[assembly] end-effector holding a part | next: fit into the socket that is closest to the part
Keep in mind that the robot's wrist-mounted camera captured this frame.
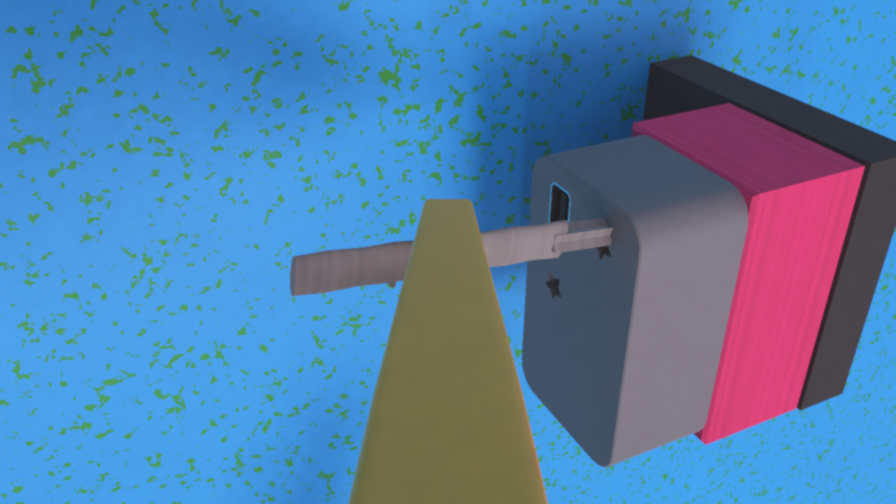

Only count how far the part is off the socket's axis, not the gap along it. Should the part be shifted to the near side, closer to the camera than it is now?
No

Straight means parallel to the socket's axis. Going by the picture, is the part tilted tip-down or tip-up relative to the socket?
tip-down

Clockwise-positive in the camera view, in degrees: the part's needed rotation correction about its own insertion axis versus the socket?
-8°

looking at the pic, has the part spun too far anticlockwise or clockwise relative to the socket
clockwise

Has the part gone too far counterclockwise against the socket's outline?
No

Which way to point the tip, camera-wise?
Toward the camera.

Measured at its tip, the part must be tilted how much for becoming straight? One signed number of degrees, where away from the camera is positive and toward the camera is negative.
-5°

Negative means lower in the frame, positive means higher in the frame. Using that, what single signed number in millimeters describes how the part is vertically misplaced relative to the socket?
+2.2 mm

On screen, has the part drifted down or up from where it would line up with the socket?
Up
